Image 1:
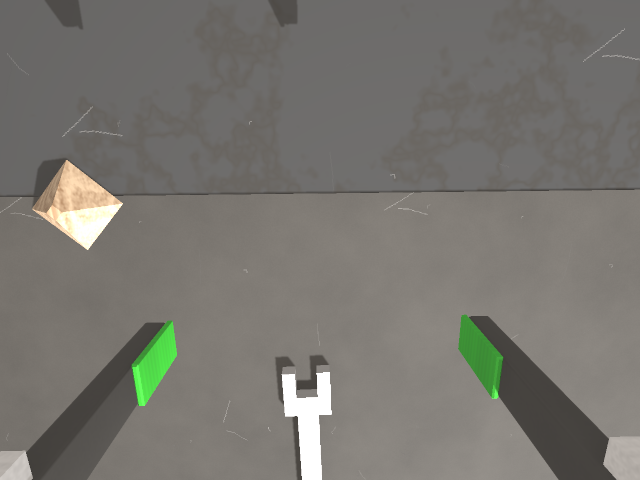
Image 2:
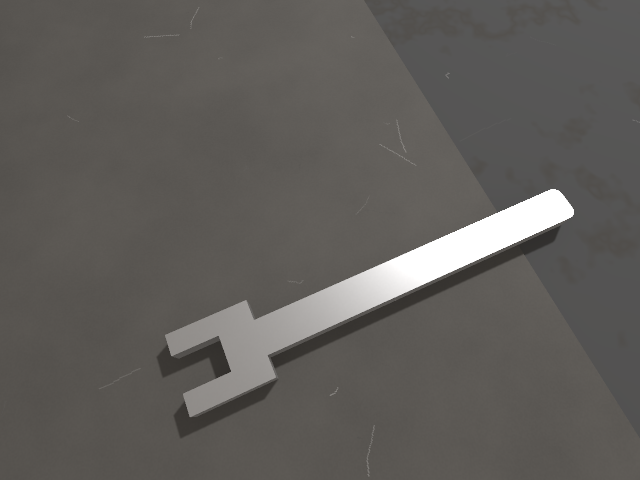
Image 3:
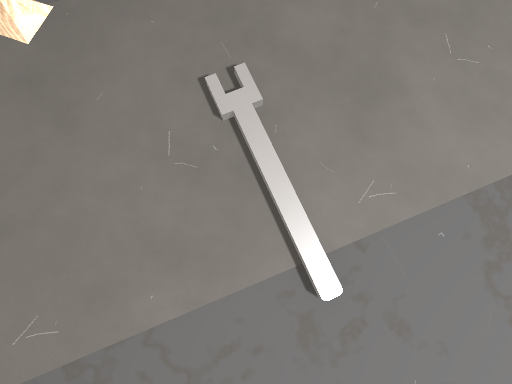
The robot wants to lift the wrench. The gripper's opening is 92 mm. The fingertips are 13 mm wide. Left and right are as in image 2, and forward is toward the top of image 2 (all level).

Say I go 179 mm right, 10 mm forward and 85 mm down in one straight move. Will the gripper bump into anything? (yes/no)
no
